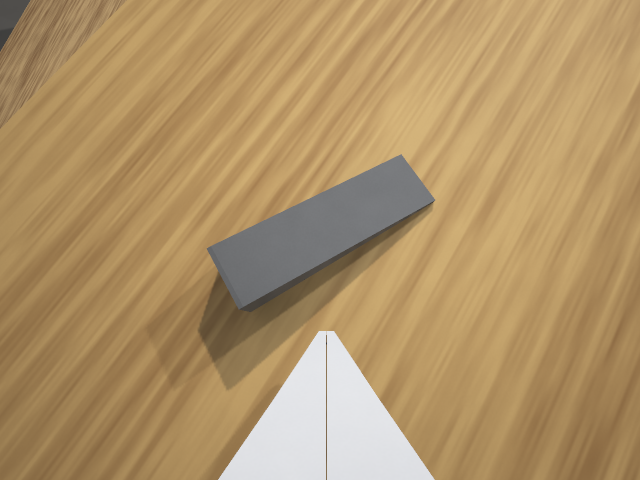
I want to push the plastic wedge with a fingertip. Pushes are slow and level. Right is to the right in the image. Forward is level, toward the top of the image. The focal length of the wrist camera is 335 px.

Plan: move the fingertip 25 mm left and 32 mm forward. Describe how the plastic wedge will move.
It slides, and turns clockwise by about 15° (seen from above).

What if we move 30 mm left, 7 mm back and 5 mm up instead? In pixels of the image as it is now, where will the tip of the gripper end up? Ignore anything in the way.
(247, 357)

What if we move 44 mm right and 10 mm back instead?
(439, 363)

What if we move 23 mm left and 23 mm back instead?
(267, 399)

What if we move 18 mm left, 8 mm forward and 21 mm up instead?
(275, 315)

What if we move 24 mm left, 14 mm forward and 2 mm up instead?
(266, 302)
